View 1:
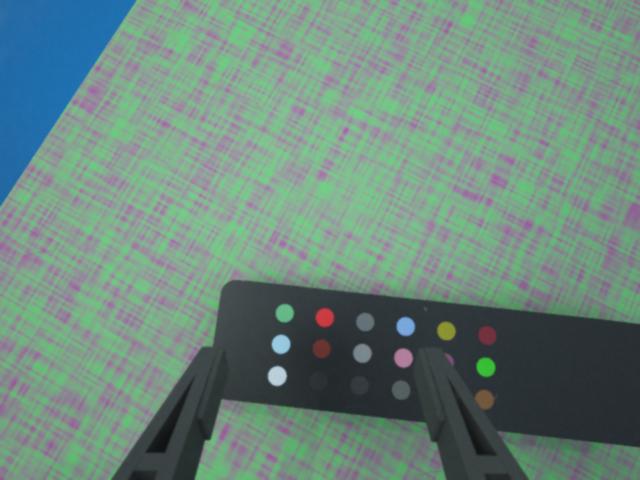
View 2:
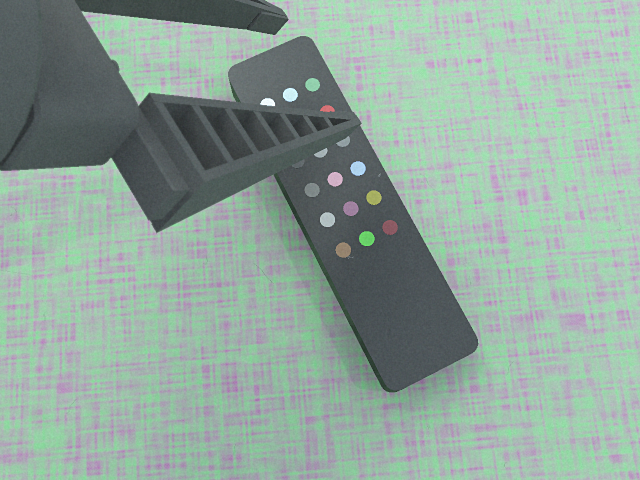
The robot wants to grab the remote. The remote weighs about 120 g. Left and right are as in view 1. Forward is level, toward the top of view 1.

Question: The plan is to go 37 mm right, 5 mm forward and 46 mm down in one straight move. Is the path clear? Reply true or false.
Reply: false
